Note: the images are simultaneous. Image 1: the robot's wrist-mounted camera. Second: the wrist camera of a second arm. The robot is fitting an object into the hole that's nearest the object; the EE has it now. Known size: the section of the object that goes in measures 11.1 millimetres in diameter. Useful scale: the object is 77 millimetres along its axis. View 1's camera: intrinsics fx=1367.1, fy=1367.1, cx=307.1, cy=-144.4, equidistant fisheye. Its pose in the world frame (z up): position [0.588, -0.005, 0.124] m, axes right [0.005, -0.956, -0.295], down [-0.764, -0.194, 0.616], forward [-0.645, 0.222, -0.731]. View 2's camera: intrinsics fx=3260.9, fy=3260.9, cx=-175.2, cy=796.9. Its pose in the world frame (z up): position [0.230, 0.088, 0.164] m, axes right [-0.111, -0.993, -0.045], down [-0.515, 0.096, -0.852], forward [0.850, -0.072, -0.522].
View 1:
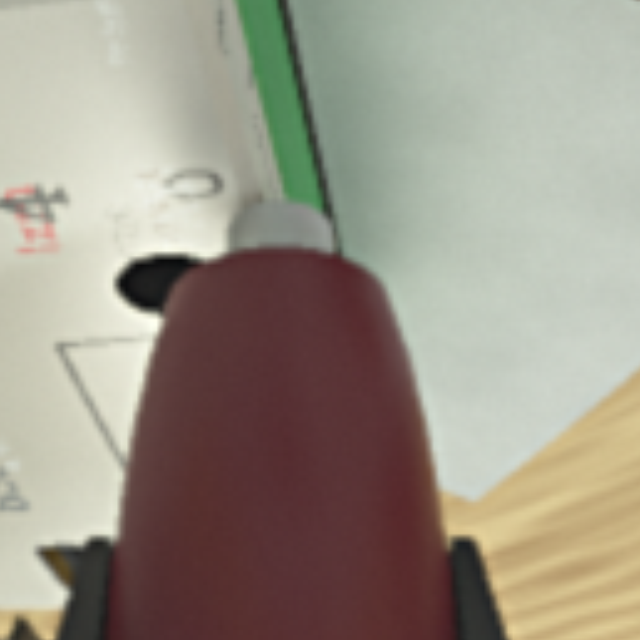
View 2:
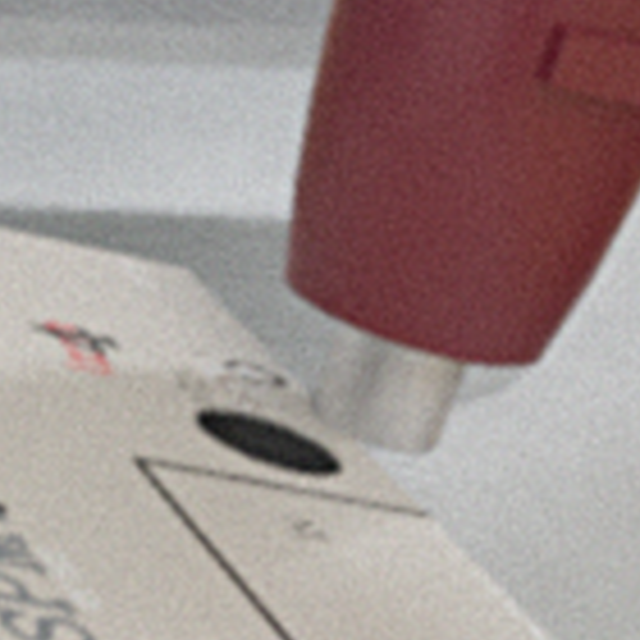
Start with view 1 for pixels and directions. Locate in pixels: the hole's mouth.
(171, 286)
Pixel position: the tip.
(279, 232)
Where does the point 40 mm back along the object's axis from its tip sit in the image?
(280, 590)
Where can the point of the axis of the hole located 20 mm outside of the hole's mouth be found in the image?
(169, 446)
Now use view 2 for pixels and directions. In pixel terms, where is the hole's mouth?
(268, 442)
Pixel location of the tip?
(372, 427)
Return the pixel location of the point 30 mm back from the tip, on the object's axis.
(497, 77)
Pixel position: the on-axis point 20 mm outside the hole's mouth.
(360, 205)
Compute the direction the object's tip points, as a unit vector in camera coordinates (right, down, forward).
[-0.26, 0.87, 0.42]
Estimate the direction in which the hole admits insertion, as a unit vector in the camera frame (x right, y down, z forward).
[-0.29, 0.86, 0.42]
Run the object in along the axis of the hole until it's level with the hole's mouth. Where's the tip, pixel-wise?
(370, 431)
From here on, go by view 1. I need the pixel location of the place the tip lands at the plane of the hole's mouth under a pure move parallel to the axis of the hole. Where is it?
(279, 229)
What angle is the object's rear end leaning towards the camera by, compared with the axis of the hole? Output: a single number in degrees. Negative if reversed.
0
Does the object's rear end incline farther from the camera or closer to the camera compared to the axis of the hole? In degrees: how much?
0°
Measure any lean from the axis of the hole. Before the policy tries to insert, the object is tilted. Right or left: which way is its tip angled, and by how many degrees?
Right, 2 degrees
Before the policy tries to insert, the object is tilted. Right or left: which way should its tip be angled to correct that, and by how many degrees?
Left, 2 degrees
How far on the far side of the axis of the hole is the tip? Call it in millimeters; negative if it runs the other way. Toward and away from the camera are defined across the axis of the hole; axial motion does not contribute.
-10
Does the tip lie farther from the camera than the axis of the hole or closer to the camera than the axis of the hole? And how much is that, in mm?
closer, 10 mm
